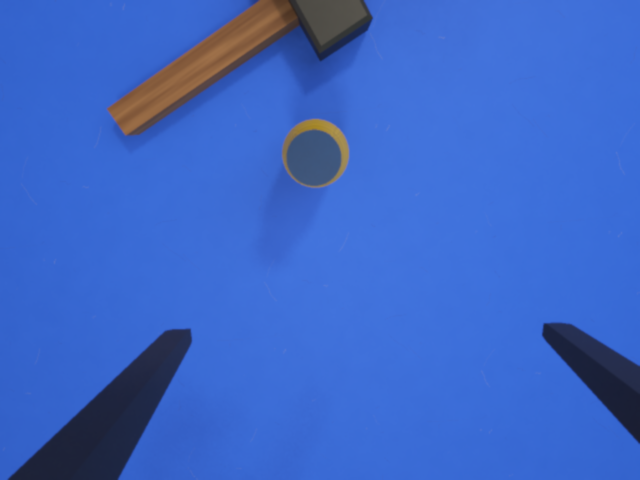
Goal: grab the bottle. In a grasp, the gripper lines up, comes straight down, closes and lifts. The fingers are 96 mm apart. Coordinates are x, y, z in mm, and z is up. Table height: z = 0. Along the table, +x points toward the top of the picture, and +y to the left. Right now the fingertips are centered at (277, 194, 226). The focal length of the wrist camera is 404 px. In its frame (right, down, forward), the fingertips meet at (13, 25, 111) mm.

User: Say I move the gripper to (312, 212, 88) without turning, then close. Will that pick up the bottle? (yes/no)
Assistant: yes

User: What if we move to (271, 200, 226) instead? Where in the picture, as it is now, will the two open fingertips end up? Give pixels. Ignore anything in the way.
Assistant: (174, 353) and (520, 348)

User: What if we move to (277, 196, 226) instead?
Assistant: (183, 334) and (534, 329)

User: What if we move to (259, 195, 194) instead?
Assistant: (221, 335) and (486, 331)
